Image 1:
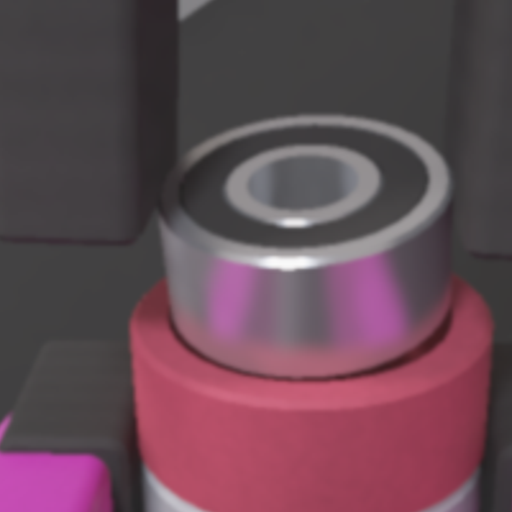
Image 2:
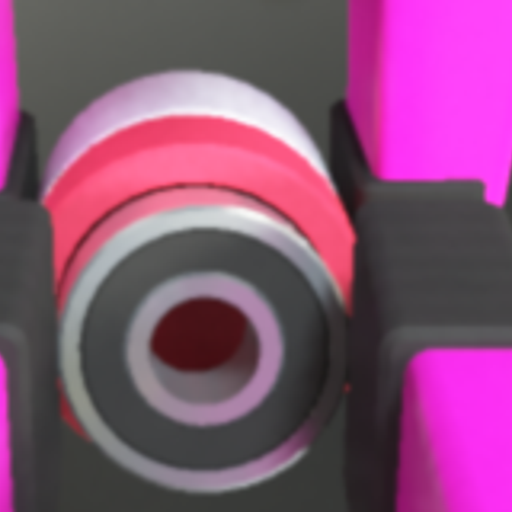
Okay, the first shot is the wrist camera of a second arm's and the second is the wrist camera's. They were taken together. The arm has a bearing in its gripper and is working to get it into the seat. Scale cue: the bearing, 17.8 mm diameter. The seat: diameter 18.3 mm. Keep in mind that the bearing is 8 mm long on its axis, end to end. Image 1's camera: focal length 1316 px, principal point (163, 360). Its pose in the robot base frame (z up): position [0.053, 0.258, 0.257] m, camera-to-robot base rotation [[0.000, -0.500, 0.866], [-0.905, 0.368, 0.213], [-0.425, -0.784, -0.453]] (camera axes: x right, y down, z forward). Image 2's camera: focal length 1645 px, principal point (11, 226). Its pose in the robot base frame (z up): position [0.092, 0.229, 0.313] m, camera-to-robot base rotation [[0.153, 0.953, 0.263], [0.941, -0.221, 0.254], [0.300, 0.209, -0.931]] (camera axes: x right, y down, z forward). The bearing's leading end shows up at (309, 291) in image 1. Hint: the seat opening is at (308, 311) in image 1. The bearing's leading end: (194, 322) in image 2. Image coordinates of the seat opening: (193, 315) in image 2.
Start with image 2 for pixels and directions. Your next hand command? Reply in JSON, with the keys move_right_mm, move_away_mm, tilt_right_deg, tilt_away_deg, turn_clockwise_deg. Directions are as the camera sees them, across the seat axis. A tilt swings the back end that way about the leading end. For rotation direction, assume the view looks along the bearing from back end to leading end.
{"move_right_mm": 0.0, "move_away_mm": 0.0, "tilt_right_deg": -3, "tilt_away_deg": 8, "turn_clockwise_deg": 0}
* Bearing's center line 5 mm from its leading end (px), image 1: (305, 224)
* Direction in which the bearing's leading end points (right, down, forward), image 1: [0.11, 0.80, 0.60]
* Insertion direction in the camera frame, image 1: [0.06, 0.87, 0.48]
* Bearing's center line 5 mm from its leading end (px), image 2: (200, 339)
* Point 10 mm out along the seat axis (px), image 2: (199, 372)
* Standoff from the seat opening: 1.5 mm
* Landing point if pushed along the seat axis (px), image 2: (193, 315)
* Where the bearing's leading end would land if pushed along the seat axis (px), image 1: (309, 311)
